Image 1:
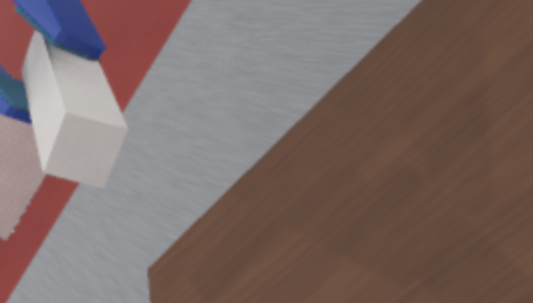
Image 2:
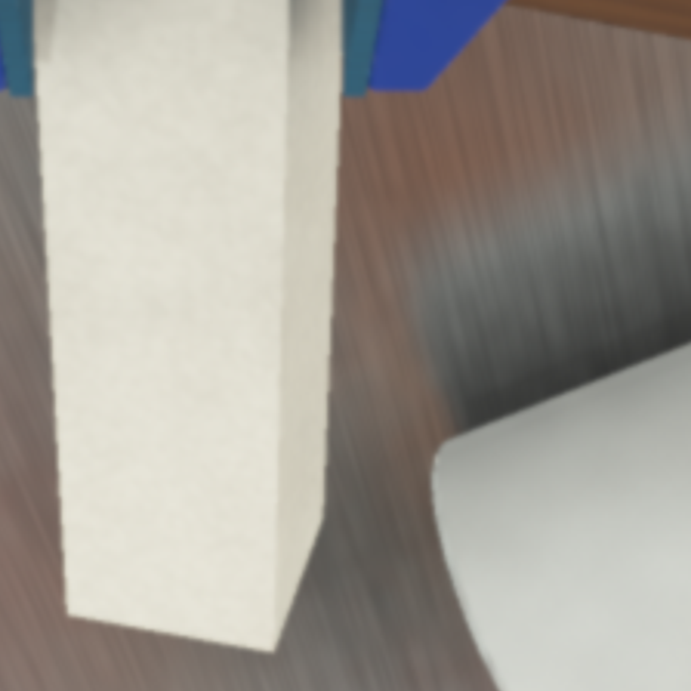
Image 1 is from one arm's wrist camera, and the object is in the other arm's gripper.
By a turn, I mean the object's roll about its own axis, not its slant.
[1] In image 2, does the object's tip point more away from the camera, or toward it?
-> Away

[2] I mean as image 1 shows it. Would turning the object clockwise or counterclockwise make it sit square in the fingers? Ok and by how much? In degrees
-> Clockwise, 16 degrees

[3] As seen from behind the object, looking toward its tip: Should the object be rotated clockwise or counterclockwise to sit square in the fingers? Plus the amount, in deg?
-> Counterclockwise, 16 degrees

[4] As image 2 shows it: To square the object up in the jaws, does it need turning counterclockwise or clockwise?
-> Counterclockwise

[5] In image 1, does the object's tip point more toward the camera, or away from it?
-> Toward
